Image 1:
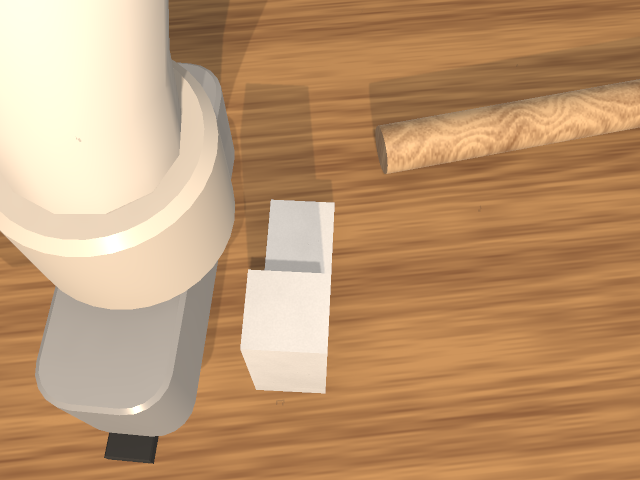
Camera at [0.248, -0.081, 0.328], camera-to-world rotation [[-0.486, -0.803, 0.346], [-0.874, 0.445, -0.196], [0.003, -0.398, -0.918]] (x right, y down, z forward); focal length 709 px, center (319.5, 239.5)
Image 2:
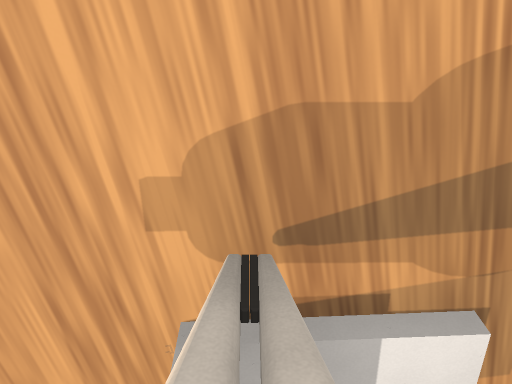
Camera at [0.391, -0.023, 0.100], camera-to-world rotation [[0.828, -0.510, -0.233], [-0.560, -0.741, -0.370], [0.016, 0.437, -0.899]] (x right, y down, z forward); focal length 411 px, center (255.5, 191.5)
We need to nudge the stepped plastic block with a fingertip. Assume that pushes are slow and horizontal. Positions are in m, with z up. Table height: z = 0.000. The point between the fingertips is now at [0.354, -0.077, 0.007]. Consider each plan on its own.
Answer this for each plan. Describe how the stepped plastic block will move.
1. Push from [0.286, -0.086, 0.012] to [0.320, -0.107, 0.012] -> It slides along with almost no turn.
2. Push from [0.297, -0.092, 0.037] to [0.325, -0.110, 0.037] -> It slides along with almost no turn.
